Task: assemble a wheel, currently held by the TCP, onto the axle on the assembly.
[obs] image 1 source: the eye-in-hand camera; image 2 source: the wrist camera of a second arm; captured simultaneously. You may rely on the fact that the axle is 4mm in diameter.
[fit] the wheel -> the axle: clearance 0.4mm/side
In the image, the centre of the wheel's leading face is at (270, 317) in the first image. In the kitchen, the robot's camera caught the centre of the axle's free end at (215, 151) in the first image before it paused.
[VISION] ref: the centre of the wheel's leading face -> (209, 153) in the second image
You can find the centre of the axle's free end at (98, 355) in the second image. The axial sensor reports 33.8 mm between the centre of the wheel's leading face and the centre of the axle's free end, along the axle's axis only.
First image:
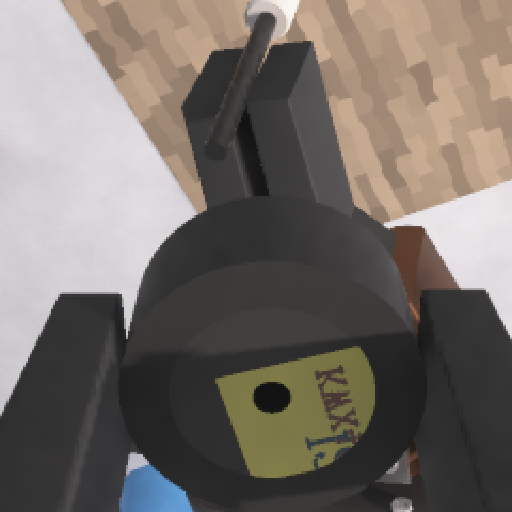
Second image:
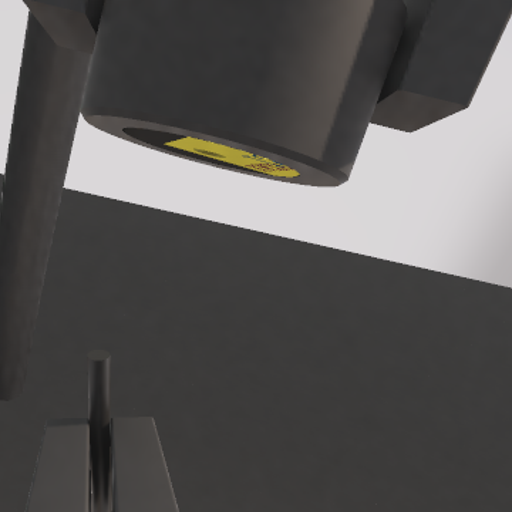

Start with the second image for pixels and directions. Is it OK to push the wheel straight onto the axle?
No. Swing the wheel's back end 14 degrees left and 16 degrees to the near side, pivoting on its leading end. Shift the wheel 16 mm left and 3 mm to the far side. Then guide it straight on.
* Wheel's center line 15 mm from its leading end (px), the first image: (271, 377)
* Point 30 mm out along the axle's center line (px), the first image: (164, 278)
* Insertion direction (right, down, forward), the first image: [0.23, -0.72, 0.65]
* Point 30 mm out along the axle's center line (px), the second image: (95, 177)
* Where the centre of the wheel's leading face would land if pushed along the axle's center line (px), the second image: (193, 364)
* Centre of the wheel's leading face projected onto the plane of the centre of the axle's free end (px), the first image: (313, 165)
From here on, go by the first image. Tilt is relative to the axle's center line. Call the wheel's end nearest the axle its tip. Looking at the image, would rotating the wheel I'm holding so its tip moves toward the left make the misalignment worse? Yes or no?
Yes
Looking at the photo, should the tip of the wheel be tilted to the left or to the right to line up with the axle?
To the right.
